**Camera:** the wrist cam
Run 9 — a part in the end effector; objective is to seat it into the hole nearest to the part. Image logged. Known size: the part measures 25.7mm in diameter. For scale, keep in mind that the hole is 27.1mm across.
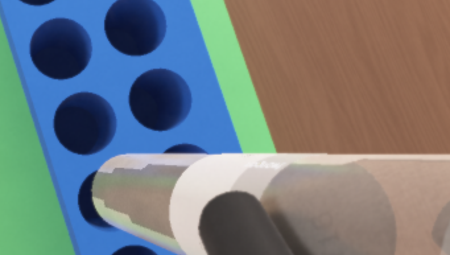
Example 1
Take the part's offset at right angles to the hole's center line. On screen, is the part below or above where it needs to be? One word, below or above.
above

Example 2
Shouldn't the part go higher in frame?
No

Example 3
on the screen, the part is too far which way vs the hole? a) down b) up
b

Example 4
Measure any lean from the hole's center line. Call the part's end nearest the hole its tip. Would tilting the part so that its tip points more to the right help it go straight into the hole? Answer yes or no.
yes

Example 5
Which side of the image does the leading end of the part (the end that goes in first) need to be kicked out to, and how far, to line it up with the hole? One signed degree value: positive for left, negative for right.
-8°
